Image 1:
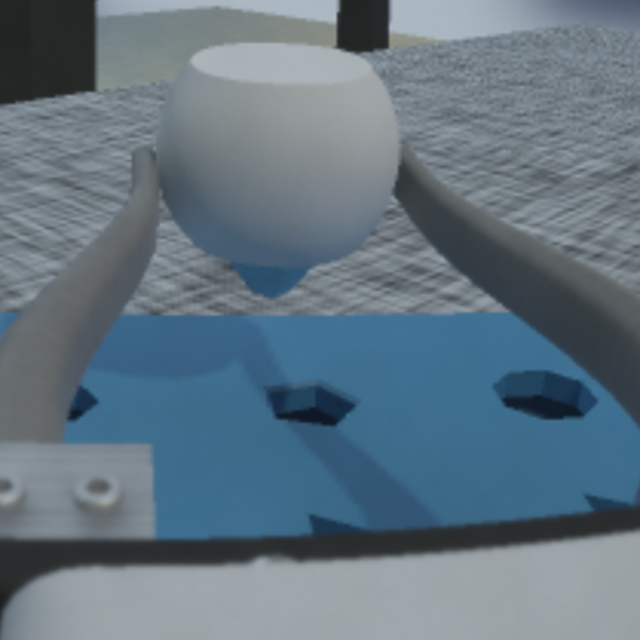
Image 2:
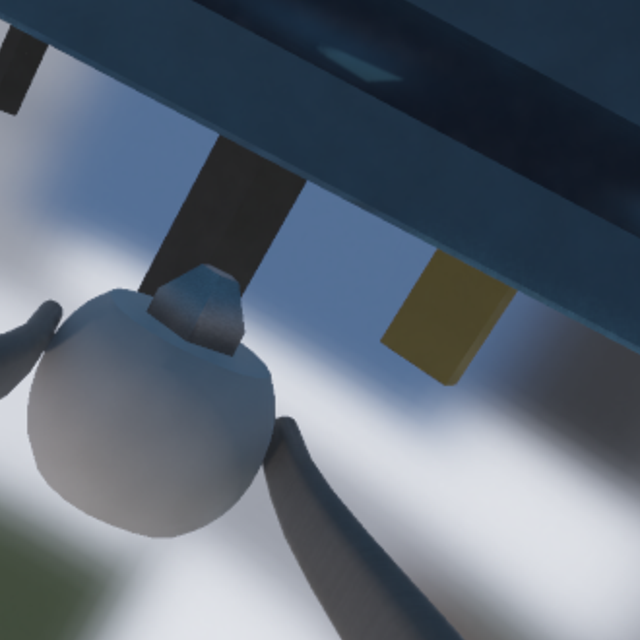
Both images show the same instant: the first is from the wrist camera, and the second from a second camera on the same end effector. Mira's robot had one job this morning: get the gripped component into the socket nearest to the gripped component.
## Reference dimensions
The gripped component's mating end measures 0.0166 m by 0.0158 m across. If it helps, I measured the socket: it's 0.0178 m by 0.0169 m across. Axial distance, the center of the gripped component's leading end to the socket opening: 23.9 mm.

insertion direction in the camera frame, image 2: [0.45, -0.86, -0.22]
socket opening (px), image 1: x=310, y=401

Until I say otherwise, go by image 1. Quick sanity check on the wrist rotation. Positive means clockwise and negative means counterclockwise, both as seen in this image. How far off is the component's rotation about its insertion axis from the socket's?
12°

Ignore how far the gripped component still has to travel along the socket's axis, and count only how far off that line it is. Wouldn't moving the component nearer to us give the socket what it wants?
No

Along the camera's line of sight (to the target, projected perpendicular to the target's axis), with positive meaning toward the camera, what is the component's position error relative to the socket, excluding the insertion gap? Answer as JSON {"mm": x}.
{"mm": 2.0}
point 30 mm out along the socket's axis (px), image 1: x=323, y=258
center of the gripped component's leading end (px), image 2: x=220, y=272
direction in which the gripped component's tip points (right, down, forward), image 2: [0.44, -0.88, -0.15]
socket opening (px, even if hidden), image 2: x=237, y=122
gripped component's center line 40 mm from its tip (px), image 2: x=119, y=467
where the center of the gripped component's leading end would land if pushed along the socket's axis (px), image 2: x=289, y=148
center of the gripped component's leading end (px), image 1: x=270, y=289
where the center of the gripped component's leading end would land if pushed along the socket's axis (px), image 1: x=262, y=403
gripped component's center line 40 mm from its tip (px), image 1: x=280, y=79

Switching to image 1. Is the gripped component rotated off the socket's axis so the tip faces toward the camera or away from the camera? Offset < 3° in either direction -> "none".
away

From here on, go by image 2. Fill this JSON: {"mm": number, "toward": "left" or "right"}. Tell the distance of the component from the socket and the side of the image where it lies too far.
{"mm": 9.6, "toward": "right"}

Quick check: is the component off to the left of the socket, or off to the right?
It's off to the right.
